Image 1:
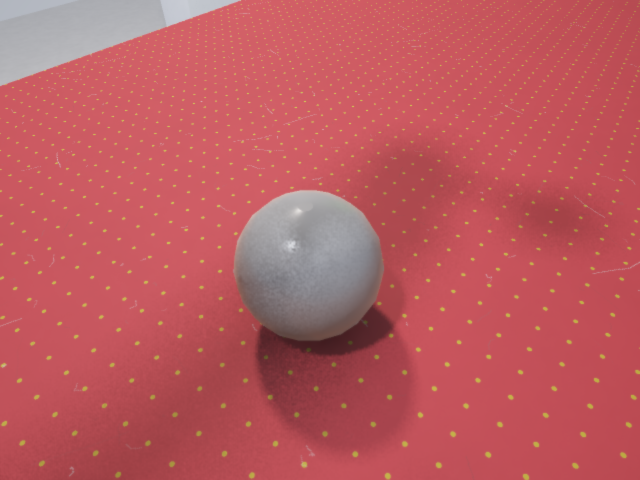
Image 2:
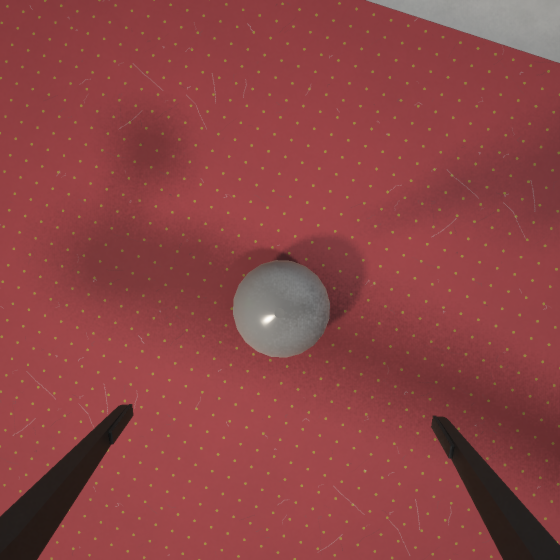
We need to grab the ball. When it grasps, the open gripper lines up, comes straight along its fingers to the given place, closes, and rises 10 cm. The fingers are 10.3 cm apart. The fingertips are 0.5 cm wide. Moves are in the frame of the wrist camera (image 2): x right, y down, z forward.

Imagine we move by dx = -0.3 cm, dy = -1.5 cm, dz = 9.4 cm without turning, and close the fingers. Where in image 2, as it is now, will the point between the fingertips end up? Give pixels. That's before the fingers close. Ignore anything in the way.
(275, 332)

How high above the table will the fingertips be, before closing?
7.7 cm

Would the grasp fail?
Yes.

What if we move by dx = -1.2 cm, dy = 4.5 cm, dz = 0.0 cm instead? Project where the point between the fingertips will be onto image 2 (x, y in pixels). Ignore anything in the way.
(244, 545)

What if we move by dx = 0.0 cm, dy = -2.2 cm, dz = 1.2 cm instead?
(280, 345)
